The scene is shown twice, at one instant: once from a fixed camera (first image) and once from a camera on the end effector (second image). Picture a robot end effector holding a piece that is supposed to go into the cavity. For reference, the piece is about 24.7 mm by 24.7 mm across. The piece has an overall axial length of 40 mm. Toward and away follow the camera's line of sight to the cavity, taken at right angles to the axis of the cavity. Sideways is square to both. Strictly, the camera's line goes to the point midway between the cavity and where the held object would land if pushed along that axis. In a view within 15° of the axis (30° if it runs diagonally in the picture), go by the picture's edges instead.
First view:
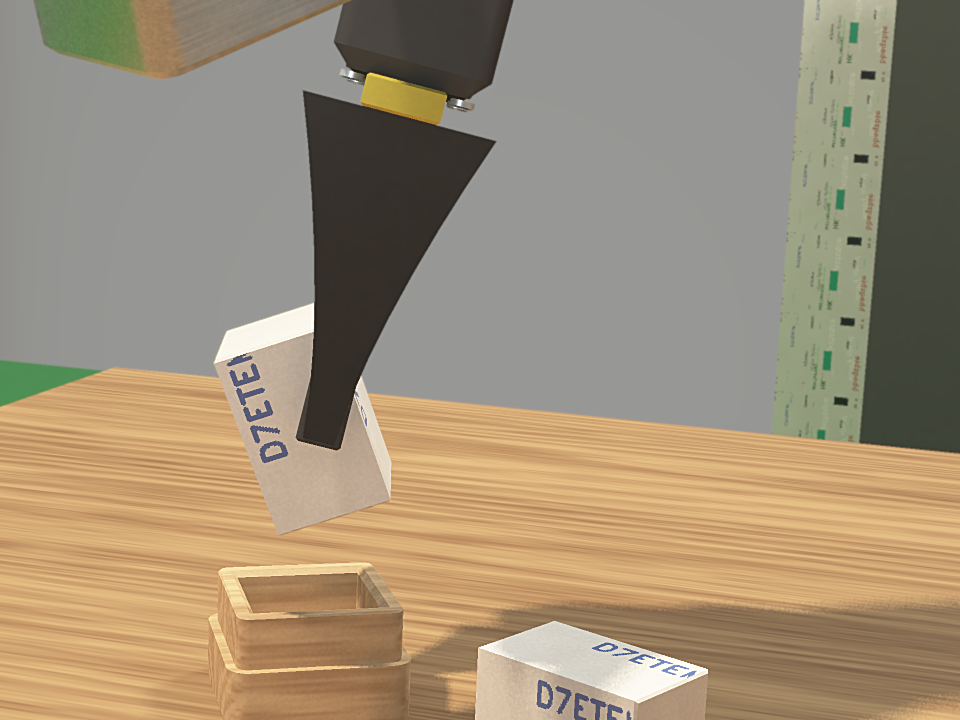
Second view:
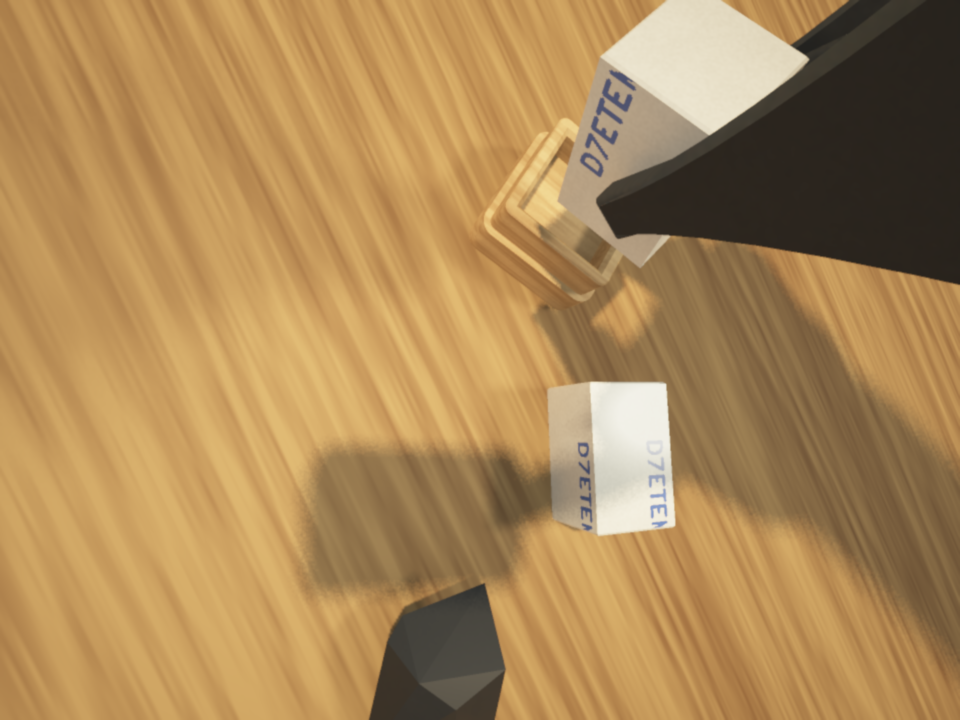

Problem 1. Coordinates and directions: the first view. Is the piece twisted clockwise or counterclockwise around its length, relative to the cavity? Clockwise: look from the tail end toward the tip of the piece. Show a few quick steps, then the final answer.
Across its tip, its midline runs from (285, 515) to (389, 483)
Matched to the cavity, that would run from (285, 520) to (388, 479)
So it's rolled about 14° clockwise
So: clockwise
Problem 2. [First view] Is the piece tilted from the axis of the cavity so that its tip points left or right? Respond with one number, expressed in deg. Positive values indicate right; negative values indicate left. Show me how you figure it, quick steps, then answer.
Tip at (337, 499)
30 mm back along its center line: (291, 372)
If it were straight, that would be at (341, 362)
The difference has a component of 49.9 px left
At about 4.75 px/mm, that's 49.9 / 4.75 = 10.5 mm
Its tail end leans asin(10.5 / 30) = 20° that way, so its tip points right
So: 20
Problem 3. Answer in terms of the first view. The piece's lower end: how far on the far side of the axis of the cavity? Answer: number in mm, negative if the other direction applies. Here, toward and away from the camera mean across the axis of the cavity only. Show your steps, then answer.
The first view: tip at (337, 499), cavity at (308, 588)
The second view: tip at (630, 202), cavity at (584, 200)
Let g be the gap along the axis, d the offset away from the first view's camera, and s the offset to the right in the first view
s ≈ 5.7 mm
In the first view it looks 19.1 mm out along the axis: 0.95 g + 0.31 d = 19.1
In the second view it looks 8.0 mm out along the axis: 0.63 g + 0.77 d + 0.1 s = 8.0
Solving: g = 23.1 mm, d = -9.3 mm
So: -9.3
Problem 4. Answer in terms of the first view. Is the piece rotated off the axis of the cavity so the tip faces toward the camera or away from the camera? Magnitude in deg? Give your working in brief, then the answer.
If it were straight, the piece would be seen about 75° from end-on
It's seen about 72° from end-on
Its tail end leans 75 - 72 = 3° toward the camera, so its tip points away from the camera
So: 3° away
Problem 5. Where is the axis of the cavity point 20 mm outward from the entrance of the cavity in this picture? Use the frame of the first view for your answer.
(310, 501)
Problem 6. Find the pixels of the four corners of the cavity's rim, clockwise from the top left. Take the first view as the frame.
(237, 572), (357, 567), (383, 605), (255, 611)
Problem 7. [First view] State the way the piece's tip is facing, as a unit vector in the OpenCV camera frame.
[0.30, 0.92, 0.26]
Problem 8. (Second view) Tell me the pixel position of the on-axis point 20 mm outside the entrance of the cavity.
(628, 167)
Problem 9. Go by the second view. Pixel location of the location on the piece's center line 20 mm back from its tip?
(661, 142)
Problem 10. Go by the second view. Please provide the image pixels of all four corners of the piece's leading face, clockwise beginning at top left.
(559, 202), (622, 144), (699, 202), (638, 266)
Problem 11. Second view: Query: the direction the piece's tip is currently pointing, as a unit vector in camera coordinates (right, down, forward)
[-0.04, 0.31, 0.95]
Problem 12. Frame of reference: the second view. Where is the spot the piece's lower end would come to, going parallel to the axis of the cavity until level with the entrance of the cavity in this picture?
(579, 235)
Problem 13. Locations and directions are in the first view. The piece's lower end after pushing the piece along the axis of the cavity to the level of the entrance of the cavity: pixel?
(334, 601)
